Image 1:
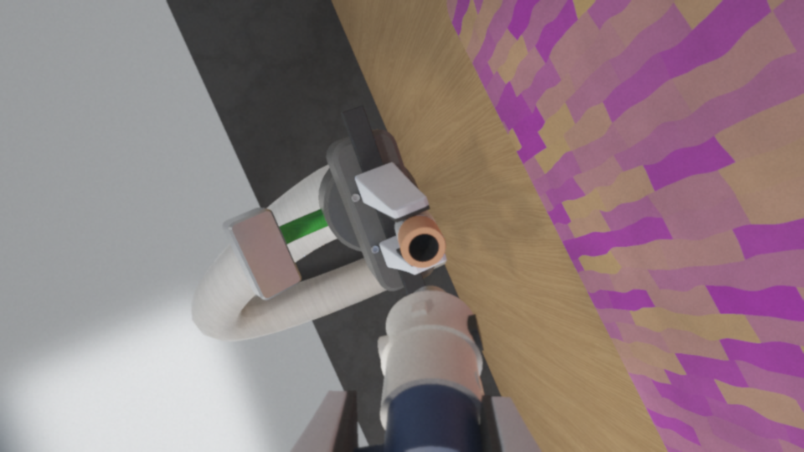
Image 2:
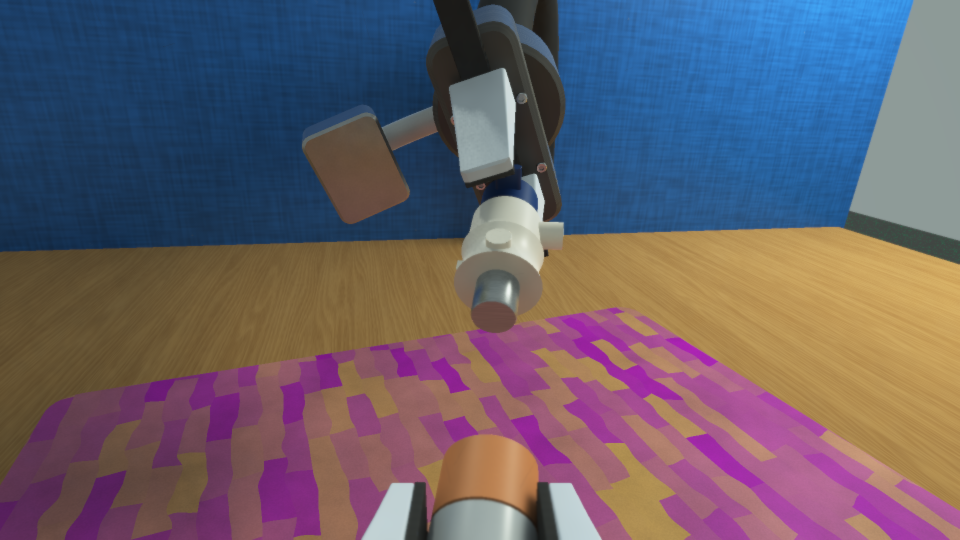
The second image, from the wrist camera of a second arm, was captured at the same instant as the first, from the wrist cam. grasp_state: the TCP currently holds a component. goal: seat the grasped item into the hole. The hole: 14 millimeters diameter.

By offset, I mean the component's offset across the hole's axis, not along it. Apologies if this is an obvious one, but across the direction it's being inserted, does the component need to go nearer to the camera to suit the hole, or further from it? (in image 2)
further

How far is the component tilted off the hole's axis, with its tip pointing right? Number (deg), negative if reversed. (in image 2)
0

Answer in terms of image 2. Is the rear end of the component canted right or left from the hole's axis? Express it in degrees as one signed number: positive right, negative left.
0

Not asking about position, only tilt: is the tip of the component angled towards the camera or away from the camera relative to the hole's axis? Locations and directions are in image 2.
away

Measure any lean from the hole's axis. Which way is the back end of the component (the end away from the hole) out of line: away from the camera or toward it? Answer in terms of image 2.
Toward it

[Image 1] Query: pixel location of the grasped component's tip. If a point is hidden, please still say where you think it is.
(430, 302)

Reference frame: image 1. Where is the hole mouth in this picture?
(423, 248)

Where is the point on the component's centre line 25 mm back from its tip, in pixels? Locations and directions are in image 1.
(431, 354)

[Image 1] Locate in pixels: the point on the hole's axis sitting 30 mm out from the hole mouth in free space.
(436, 280)

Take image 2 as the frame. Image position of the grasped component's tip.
(493, 317)

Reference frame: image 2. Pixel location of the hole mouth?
(490, 466)

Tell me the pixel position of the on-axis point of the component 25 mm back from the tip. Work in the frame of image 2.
(501, 263)

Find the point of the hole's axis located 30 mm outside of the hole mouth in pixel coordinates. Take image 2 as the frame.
(500, 372)

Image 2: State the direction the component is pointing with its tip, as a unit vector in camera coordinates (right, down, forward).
[-0.12, 0.64, -0.76]

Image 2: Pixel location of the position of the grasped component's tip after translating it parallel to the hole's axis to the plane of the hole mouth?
(474, 449)

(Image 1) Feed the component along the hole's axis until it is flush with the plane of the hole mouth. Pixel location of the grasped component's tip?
(410, 245)

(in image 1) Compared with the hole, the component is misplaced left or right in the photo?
Left

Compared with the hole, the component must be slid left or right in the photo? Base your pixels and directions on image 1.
Right

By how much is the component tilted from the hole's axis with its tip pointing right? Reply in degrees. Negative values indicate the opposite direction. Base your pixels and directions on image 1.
11

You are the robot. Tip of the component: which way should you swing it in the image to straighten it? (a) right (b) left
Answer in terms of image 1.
b
